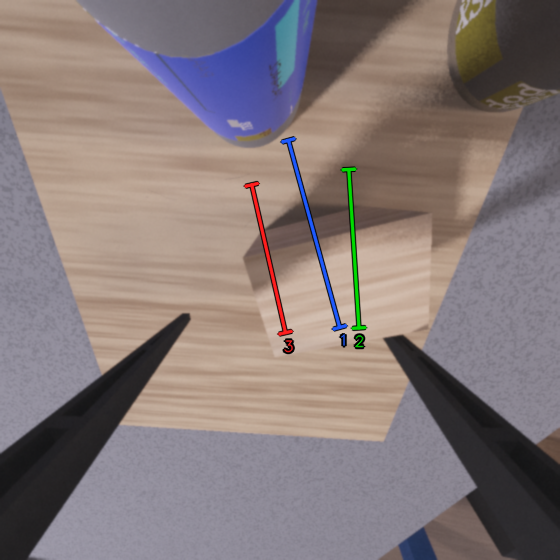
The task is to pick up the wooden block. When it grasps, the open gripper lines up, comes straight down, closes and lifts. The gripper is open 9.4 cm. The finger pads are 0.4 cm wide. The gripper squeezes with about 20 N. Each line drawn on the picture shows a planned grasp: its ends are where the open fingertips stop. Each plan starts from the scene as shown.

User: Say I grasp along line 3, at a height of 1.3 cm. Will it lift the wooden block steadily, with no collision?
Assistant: Yes

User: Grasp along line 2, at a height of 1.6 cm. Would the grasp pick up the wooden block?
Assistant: Yes
